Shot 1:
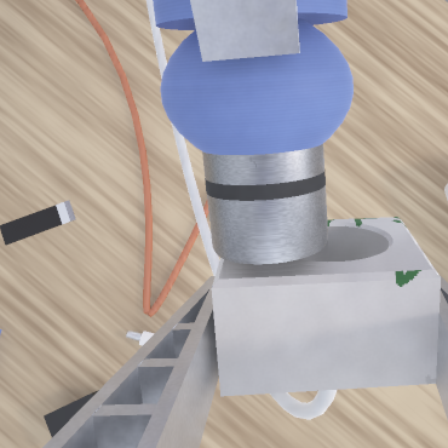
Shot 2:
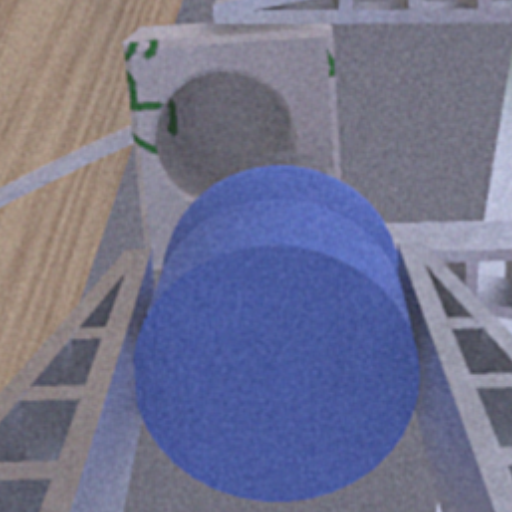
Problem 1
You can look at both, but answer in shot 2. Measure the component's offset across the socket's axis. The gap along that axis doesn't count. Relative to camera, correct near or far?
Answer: Near
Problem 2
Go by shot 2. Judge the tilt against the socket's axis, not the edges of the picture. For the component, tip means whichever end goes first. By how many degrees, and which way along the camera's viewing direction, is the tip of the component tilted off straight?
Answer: 2° toward the camera
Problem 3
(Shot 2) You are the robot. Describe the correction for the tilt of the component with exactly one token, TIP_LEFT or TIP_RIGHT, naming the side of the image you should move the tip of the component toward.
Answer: TIP_LEFT
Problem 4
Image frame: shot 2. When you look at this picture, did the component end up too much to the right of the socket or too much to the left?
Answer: right
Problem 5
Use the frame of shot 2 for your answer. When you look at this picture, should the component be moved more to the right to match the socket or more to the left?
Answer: left
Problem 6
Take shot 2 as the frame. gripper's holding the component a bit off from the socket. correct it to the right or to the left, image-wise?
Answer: to the left
